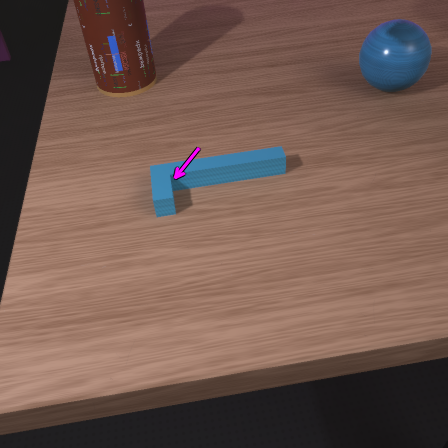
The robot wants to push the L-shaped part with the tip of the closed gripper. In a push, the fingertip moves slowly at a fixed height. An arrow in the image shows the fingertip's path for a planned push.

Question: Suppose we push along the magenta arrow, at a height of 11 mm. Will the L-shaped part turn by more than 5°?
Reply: Yes.
